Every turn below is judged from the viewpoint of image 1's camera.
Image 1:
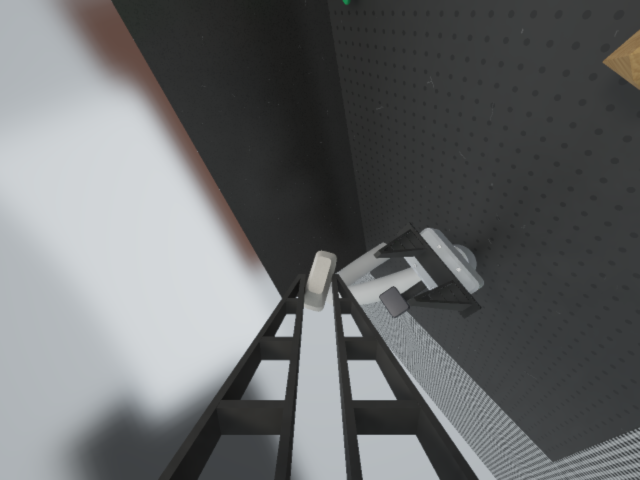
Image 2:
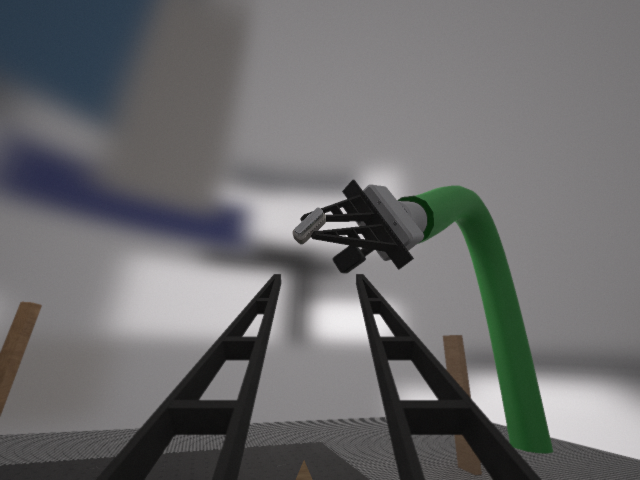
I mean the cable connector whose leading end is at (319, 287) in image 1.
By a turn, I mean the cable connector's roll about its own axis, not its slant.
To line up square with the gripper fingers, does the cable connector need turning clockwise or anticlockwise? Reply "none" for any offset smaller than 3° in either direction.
anticlockwise
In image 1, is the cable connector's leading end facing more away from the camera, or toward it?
away
